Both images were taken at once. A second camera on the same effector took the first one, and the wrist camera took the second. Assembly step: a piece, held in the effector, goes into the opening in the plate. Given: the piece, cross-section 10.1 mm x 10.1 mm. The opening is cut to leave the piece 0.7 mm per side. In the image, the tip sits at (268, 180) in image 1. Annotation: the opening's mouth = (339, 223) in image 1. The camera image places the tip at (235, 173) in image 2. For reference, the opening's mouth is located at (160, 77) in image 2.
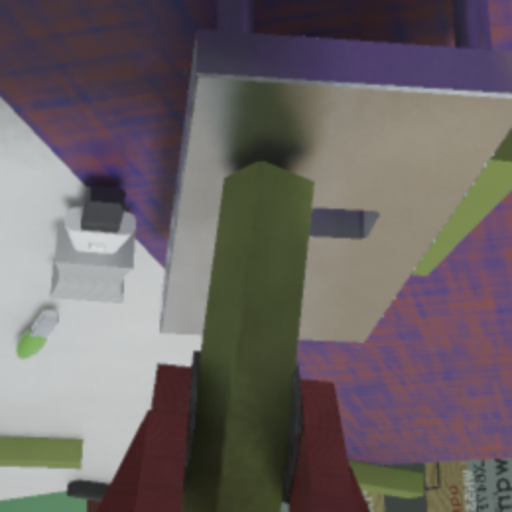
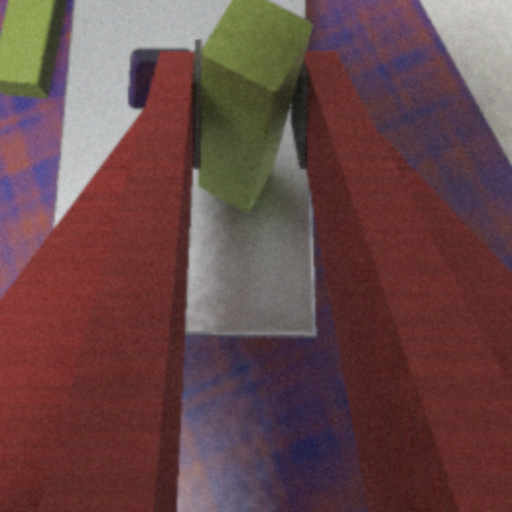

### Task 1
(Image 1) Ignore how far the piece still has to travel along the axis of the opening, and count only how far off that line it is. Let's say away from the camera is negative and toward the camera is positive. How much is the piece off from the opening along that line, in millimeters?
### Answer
+20 mm
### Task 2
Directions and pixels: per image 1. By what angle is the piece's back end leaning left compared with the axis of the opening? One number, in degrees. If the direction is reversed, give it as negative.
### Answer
6
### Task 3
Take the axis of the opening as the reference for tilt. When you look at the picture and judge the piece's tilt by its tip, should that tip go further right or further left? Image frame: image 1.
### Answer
The tip should go further left.
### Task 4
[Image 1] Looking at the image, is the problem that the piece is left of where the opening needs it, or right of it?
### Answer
It's left of it.
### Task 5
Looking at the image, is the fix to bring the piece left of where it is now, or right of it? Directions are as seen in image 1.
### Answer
The fix is to bring it right.
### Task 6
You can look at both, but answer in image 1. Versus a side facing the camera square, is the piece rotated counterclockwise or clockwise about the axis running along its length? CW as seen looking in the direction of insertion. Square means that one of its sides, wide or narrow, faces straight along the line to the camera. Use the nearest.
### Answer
Clockwise
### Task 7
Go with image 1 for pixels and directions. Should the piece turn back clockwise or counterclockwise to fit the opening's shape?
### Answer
counterclockwise
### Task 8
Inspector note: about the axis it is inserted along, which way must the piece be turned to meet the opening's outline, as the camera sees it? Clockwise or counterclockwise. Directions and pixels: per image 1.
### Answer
counterclockwise
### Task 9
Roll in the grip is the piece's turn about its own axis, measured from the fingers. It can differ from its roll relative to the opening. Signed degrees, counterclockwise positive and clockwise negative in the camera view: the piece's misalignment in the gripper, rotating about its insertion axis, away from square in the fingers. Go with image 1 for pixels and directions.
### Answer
-29°
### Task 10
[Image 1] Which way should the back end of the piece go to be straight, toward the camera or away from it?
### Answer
Toward the camera, by 2°.
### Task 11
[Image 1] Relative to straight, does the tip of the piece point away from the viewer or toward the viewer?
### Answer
toward
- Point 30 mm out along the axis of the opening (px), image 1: (344, 405)
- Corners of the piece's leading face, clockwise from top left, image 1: (221, 179), (260, 159), (317, 182), (276, 200)
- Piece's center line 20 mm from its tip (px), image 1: (253, 311)
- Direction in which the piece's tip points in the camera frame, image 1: [0.12, -0.92, 0.37]
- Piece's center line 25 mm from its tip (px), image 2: (243, 123)
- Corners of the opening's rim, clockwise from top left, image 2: (130, 48), (192, 47), (191, 108), (127, 109)
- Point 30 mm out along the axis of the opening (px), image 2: (134, 14)
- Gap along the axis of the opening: 2 mm
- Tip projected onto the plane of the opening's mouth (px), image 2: (236, 175)
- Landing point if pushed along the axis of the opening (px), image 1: (268, 170)
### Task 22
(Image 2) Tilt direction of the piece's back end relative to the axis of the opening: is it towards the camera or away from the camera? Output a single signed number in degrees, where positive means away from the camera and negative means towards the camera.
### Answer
1
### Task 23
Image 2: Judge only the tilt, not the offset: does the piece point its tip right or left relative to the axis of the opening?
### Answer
Left
